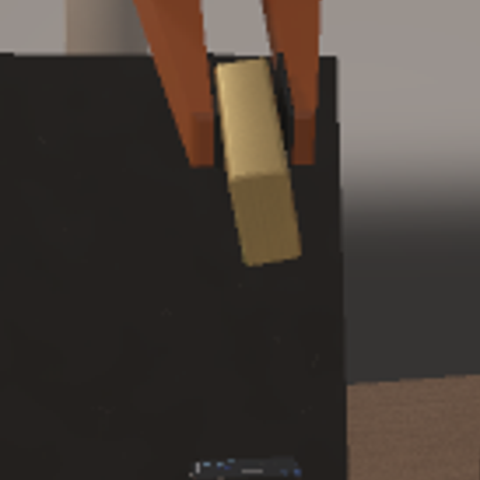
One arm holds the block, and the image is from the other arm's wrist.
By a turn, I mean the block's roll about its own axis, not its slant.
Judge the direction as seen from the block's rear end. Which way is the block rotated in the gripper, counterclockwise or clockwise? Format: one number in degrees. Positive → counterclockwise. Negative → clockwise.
-10

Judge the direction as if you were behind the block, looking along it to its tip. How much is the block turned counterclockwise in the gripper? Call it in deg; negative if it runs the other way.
-10

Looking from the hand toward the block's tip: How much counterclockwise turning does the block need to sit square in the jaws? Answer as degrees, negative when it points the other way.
10
